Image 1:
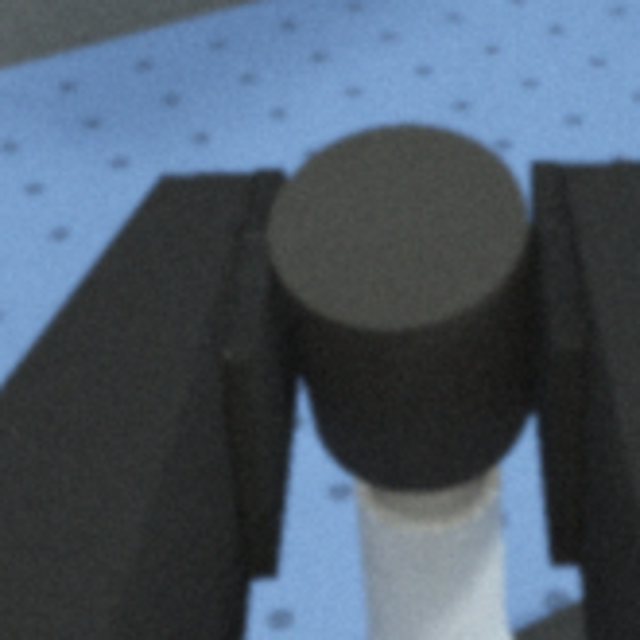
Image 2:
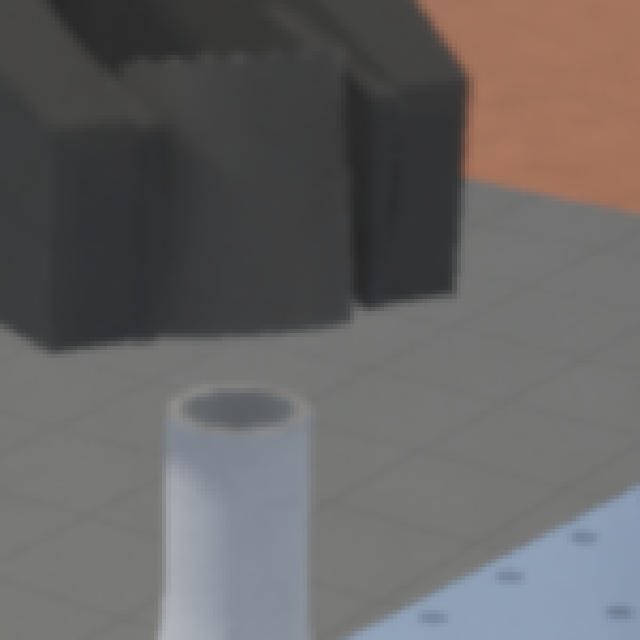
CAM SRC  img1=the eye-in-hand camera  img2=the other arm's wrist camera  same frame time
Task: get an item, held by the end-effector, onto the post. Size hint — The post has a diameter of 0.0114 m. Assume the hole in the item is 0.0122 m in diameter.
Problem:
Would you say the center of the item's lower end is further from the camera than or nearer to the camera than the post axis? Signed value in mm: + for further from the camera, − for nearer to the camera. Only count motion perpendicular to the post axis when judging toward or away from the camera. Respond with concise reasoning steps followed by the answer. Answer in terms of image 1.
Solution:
Image 1: bottom at [422, 394], post at [427, 472]
Image 2: bottom at [245, 327], post at [238, 408]
Let g be the gap along the axis, d the offset away from image 1's camera, and s the offset to the right in image 1
s ≈ 0.0 mm
In image 1 it looks 5.7 mm out along the axis: 0.7 g + 0.71 d = 5.7
In image 2 it looks 6.3 mm out along the axis: 0.93 g - 0.33 d - 0.15 s = 6.3
Solving: g = 7.1 mm, d = 1.0 mm
Answer: 1.0
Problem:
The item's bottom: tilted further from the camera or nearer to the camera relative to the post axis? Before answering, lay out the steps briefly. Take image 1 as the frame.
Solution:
Bottom at [422, 394]
20 mm back along its center line: [399, 229]
If it were straight, that would be at [410, 173]
The difference has a component of 45.9 px nearer to the camera
At about 8.75 px/mm, that's 45.9 / 8.75 = 5.2 mm
Its back end leans asin(5.2 / 20) = 15° that way, so its bottom points further from the camera
Answer: Further
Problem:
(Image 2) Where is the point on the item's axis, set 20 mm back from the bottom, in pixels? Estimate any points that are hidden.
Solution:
[231, 68]
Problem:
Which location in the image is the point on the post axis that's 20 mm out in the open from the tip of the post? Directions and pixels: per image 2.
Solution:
[242, 165]
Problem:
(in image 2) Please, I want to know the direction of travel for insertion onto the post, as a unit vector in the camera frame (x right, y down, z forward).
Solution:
[0.01, 0.91, 0.41]
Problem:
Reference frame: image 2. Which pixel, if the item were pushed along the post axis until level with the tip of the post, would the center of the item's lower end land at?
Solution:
[244, 412]
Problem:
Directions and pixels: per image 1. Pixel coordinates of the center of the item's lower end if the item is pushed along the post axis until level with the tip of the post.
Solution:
[426, 462]
